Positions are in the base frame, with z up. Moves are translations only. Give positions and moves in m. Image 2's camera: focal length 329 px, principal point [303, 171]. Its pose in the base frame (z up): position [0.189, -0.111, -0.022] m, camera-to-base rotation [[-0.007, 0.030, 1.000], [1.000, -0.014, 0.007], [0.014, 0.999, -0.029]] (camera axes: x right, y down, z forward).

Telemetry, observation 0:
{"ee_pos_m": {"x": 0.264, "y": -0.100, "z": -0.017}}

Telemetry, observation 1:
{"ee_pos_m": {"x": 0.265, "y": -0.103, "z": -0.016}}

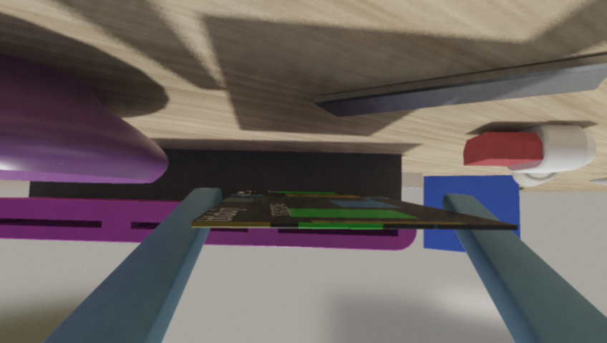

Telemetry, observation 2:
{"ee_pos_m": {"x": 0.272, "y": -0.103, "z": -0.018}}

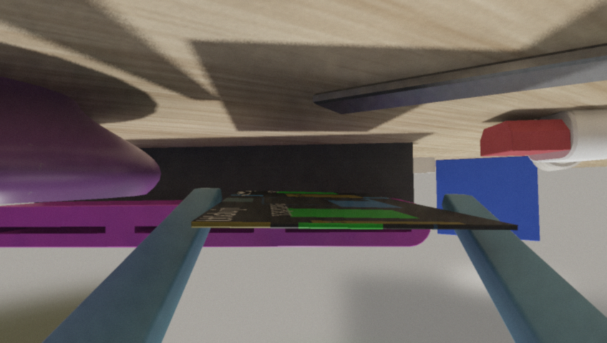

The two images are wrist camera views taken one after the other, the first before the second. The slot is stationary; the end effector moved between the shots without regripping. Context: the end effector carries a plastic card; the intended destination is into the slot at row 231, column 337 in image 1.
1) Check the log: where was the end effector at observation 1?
{"x": 0.265, "y": -0.103, "z": -0.016}

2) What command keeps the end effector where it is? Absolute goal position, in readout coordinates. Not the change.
{"x": 0.272, "y": -0.103, "z": -0.018}
